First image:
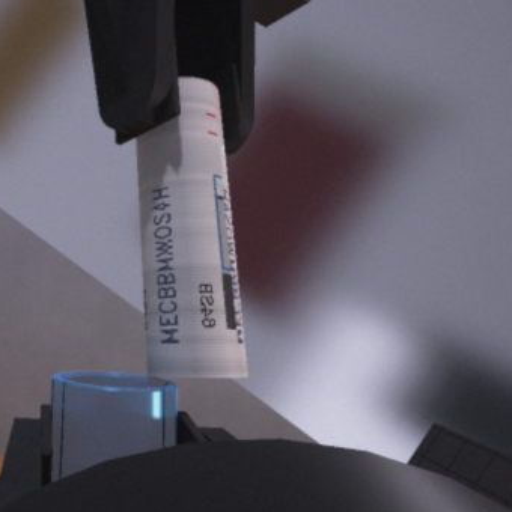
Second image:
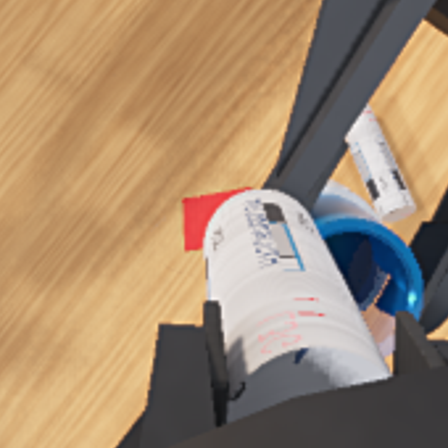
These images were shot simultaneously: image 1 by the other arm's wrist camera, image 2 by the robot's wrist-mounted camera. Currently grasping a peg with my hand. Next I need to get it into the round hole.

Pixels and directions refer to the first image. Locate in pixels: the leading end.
(196, 375)
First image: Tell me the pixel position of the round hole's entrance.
(113, 379)
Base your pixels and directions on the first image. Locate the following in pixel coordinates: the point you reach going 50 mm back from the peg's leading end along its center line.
(178, 142)
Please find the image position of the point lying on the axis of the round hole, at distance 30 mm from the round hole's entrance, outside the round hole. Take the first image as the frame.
(117, 224)
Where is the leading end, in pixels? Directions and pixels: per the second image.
(261, 246)
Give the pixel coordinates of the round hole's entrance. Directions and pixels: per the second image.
(353, 291)
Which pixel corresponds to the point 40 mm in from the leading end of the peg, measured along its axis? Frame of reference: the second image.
(291, 351)
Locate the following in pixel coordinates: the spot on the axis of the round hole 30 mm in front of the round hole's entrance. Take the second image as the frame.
(400, 351)
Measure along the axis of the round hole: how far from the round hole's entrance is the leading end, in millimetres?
1.1 mm
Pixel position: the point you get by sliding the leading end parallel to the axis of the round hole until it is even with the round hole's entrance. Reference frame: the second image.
(260, 245)
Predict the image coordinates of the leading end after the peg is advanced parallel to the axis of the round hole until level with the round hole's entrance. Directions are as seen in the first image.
(196, 381)
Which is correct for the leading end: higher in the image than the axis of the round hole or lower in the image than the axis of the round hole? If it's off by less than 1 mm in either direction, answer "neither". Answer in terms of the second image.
higher
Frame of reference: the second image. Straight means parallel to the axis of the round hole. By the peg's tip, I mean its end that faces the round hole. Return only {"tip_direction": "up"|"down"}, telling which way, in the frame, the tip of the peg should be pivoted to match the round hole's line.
{"tip_direction": "down"}
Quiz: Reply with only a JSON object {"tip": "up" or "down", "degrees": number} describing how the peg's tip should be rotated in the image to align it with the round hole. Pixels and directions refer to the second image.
{"tip": "down", "degrees": 6}
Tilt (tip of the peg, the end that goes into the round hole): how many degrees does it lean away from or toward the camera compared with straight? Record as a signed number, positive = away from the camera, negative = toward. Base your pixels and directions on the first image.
-5°
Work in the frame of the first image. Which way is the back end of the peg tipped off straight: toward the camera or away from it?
The back end is tipped away from the camera.
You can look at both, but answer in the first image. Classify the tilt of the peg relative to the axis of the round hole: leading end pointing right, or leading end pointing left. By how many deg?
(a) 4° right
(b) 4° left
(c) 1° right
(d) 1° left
a
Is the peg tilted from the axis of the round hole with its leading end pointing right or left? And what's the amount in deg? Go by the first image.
right, 4°
